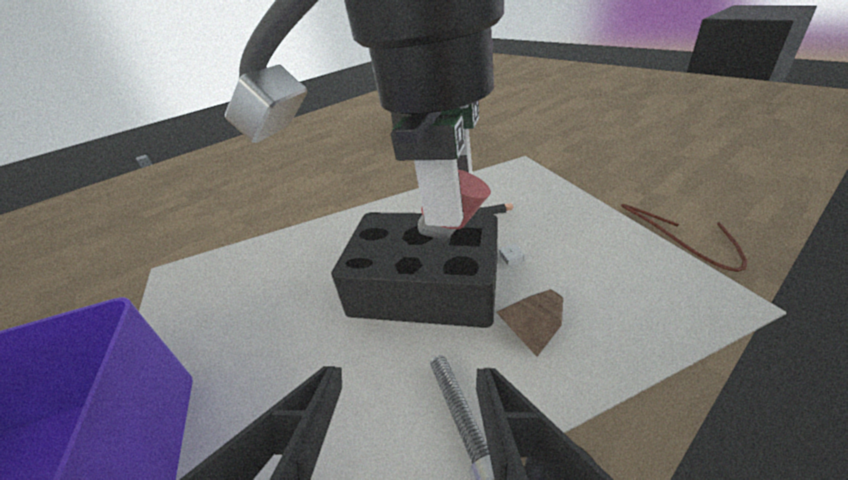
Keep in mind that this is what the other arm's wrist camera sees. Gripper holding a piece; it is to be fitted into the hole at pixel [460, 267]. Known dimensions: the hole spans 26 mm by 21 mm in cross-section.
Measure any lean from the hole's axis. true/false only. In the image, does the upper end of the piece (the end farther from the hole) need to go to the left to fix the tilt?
true
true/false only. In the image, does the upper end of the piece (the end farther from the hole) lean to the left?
false
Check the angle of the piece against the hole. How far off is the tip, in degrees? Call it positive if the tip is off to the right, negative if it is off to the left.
-28°
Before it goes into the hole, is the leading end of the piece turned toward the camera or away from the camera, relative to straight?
away
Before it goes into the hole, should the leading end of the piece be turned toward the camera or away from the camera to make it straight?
toward
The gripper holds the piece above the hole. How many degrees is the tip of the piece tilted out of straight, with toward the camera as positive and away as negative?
-21°
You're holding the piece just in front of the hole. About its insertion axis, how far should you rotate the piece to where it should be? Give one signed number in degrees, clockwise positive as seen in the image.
+10°
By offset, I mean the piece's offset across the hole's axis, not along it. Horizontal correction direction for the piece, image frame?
right
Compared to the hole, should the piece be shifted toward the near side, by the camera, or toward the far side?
Toward the near side, 4.3 mm.
